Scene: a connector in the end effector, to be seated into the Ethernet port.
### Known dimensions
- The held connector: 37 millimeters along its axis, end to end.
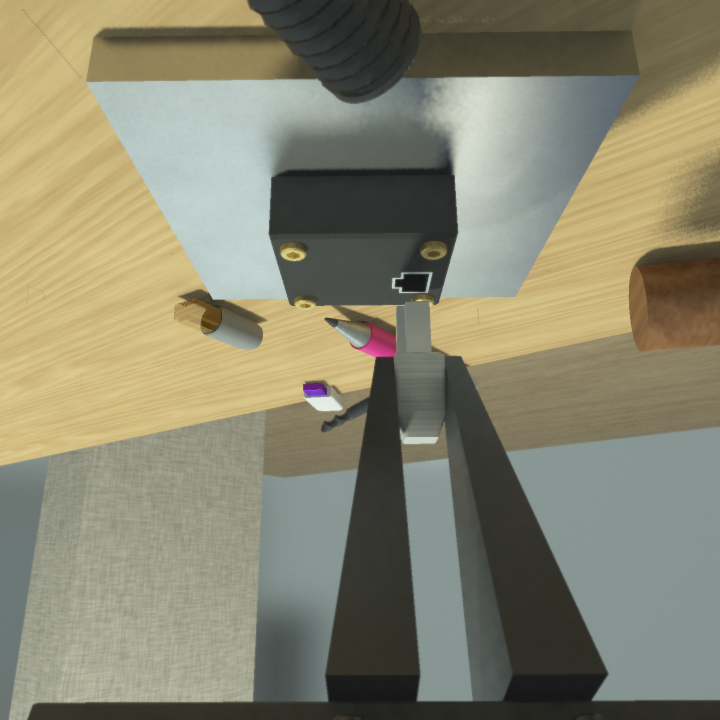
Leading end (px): (415, 309)
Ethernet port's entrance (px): (415, 283)
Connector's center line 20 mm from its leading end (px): (418, 377)
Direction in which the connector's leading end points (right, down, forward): [0.00, -0.95, 0.31]
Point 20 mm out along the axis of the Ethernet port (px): (417, 349)
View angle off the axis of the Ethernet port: 64.7°
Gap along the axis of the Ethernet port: 8.0 mm
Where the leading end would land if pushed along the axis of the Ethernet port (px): (414, 283)
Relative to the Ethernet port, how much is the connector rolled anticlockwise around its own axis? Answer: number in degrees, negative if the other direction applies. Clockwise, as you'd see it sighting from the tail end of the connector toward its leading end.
0.0
